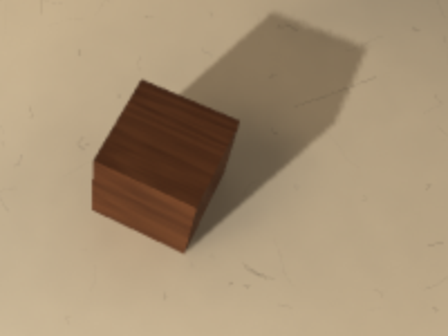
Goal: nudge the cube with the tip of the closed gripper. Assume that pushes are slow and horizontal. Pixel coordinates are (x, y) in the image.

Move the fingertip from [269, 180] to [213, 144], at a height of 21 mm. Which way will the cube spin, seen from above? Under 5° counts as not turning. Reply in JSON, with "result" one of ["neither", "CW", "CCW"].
{"result": "CCW"}
